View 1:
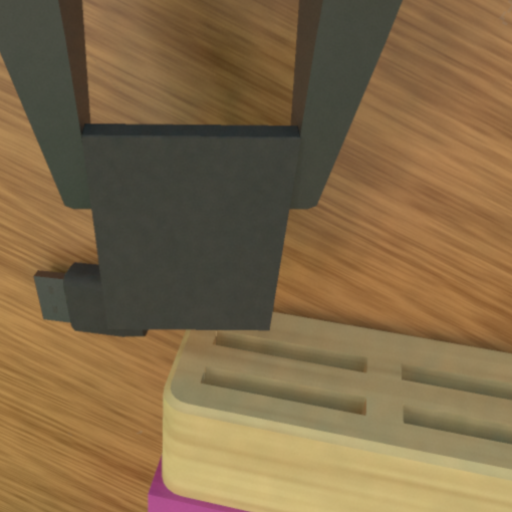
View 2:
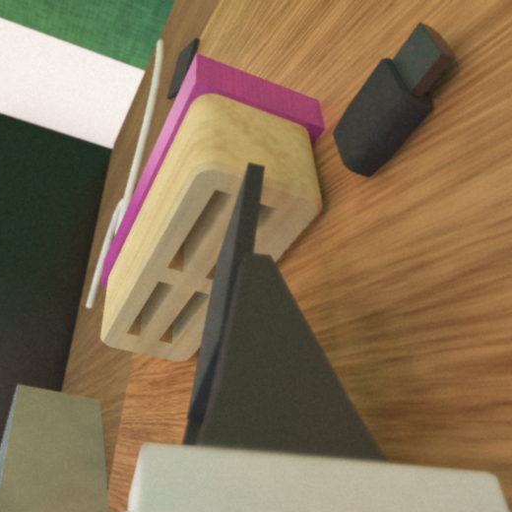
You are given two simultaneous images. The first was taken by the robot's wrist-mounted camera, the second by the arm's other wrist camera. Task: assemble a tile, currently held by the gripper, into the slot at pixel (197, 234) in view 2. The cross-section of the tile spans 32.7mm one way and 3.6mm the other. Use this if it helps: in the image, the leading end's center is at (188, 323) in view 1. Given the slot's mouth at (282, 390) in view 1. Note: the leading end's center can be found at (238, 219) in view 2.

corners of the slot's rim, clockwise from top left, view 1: (205, 366), (366, 397), (366, 415), (200, 383)
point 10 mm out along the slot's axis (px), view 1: (289, 355)
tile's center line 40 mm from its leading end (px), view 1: (191, 157)
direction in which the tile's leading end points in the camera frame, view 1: [-0.01, 0.67, 0.75]
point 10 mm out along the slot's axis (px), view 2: (197, 262)
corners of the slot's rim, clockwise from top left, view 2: (215, 189), (234, 195), (183, 272), (166, 267)
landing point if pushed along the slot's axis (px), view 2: (236, 183)
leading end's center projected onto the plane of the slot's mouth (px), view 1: (186, 367)

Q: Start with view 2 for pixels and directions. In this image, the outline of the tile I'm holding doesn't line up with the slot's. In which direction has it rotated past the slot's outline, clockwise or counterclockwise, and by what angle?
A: Counterclockwise, 14°.

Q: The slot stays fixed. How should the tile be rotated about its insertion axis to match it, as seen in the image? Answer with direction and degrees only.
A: clockwise 14 degrees

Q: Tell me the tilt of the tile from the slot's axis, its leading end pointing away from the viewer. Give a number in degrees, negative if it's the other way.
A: 4

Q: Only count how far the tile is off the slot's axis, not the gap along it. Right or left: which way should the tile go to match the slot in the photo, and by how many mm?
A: Left, 10.4 mm

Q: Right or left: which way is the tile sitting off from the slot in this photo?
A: right

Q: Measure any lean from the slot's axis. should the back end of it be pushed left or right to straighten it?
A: right

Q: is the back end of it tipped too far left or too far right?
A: left

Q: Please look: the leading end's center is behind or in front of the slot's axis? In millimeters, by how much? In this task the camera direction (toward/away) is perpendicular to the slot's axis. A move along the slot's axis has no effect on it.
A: in front, 18.4 mm

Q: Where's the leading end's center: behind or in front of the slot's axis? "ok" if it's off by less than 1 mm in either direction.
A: in front

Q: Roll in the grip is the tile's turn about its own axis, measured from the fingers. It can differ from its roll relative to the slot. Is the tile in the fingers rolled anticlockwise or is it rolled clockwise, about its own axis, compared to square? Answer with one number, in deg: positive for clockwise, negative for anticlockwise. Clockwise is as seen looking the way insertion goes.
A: 0
